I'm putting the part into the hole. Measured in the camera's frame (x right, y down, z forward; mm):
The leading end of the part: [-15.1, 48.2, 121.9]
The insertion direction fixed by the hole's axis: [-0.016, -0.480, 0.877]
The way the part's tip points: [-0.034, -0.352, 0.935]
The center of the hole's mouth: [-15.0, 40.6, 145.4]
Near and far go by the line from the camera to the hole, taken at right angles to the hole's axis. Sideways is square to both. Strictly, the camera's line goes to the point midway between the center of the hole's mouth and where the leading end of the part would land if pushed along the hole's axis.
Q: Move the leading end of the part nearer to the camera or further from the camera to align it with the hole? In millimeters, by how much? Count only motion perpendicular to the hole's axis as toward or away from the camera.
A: 5 mm further

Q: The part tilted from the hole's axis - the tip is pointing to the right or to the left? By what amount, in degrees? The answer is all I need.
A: 0°

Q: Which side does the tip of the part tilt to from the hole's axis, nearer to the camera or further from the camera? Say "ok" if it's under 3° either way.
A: Further

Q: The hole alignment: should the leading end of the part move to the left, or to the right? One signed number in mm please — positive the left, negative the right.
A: -1
